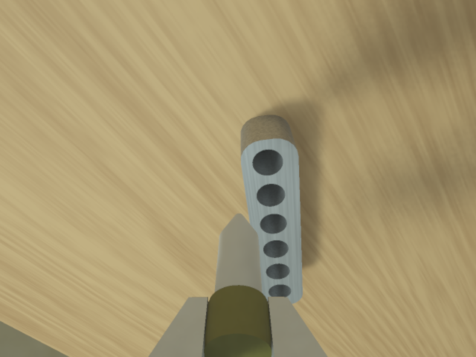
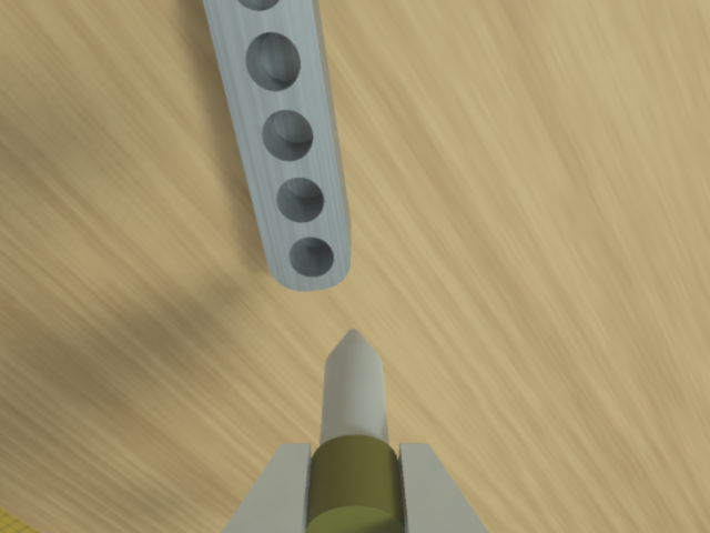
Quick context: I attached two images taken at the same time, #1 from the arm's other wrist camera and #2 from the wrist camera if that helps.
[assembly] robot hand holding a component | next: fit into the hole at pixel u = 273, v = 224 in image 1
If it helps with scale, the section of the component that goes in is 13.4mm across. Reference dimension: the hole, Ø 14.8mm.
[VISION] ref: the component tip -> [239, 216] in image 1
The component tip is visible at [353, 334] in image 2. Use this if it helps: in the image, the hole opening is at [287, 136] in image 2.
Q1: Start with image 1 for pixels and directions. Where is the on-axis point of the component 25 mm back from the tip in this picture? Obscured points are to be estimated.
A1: [238, 268]
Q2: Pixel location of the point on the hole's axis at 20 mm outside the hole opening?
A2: [277, 251]
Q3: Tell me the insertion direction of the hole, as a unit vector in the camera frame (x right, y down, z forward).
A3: [0.00, -0.56, 0.83]
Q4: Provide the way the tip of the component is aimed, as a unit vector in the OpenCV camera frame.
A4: [0.01, -0.52, 0.85]
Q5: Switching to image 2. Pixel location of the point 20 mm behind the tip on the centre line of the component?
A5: [353, 392]
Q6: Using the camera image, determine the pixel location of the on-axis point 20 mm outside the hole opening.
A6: [277, 154]
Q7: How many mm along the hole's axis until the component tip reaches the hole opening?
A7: 40.5 mm
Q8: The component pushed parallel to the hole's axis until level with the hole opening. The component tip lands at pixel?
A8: [353, 260]
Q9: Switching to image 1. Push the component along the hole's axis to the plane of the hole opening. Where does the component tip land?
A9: [238, 160]
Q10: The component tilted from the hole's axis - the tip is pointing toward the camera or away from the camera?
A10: away
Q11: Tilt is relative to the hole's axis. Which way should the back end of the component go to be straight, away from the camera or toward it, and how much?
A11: Away from the camera, 2.6 degrees.
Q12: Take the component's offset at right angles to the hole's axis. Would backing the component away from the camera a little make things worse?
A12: No
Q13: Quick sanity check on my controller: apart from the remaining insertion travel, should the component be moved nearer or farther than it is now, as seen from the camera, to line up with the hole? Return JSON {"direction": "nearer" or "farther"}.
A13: {"direction": "farther"}
